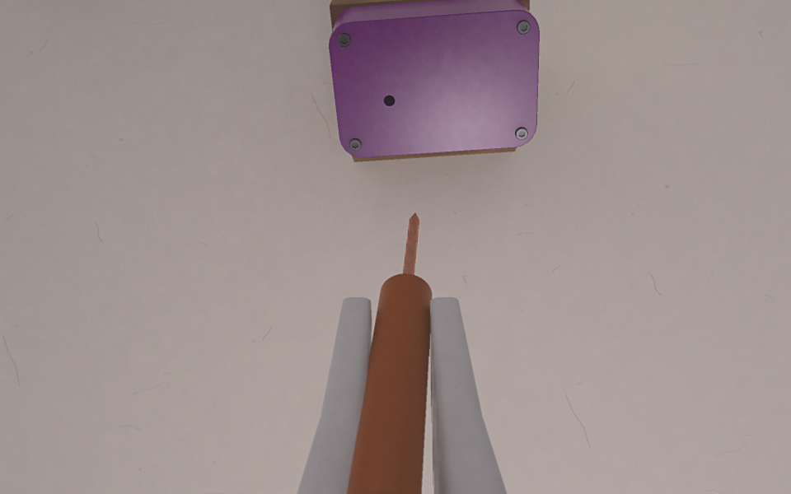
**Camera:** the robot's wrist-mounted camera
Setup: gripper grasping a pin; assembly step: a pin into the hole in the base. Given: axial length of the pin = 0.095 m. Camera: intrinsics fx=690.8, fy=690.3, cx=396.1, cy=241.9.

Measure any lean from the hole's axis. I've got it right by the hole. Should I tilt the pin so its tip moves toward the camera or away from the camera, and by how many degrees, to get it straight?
Tip away from the camera, 2°
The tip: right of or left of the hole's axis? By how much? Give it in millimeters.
right, 7.2 mm
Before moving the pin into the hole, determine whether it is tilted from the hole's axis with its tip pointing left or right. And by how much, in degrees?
right, 4°
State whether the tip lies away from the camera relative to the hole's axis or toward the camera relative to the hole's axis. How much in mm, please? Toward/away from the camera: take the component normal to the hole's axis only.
away, 8.4 mm
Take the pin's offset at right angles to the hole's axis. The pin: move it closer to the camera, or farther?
Closer
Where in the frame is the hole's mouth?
(389, 100)
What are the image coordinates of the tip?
(415, 213)
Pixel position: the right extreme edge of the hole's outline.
(395, 100)
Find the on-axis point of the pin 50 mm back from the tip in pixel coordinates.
(401, 333)
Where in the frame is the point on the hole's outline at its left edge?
(383, 100)
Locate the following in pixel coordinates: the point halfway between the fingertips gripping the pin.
(400, 310)
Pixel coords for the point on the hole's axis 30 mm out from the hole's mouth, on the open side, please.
(388, 131)
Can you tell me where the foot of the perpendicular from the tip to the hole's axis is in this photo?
(386, 184)
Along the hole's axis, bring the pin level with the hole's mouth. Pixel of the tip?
(410, 123)
